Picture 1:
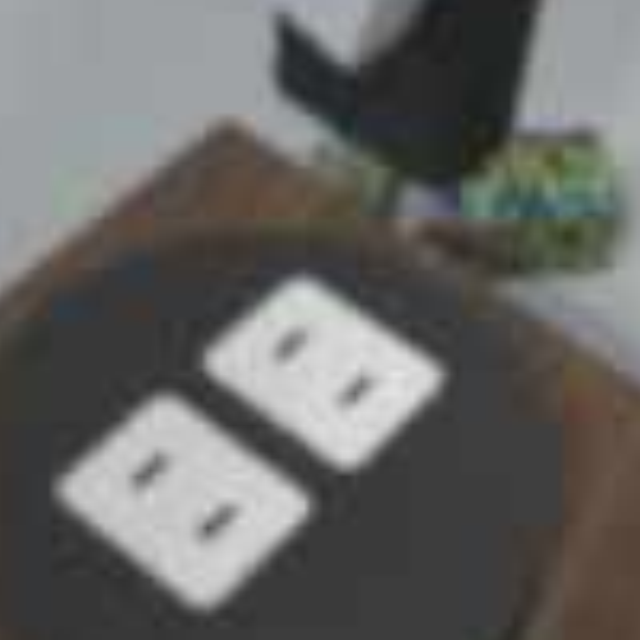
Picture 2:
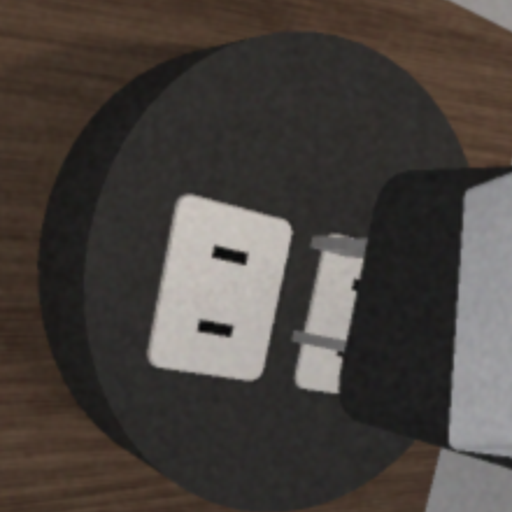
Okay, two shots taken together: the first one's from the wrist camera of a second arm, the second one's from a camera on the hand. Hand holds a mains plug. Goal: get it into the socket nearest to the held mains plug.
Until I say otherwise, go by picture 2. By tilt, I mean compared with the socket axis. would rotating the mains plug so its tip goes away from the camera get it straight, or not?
yes
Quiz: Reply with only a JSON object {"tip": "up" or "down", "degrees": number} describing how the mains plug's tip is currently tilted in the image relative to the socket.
{"tip": "down", "degrees": 2}
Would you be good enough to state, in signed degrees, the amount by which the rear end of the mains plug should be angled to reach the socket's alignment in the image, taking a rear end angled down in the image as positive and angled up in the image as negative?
+2°
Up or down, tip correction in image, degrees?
Up 2°
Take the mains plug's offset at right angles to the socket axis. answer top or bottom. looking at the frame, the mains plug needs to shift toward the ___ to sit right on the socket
bottom
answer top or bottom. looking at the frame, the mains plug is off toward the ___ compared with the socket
top
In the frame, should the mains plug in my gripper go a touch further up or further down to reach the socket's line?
down
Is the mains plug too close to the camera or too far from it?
Too close
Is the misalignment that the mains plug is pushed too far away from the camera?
No
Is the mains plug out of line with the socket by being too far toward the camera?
Yes
